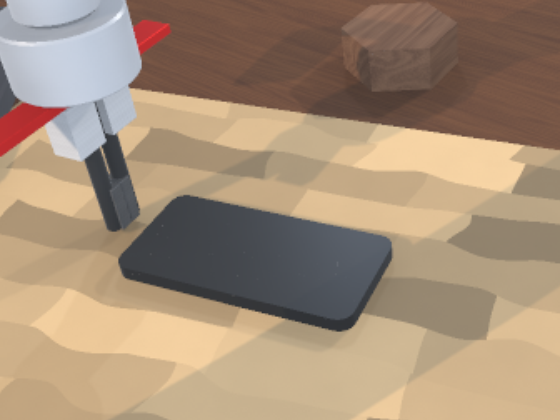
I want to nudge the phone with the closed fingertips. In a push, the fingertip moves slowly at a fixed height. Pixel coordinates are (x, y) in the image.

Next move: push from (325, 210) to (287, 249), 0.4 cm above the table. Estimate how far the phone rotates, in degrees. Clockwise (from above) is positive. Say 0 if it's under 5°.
15
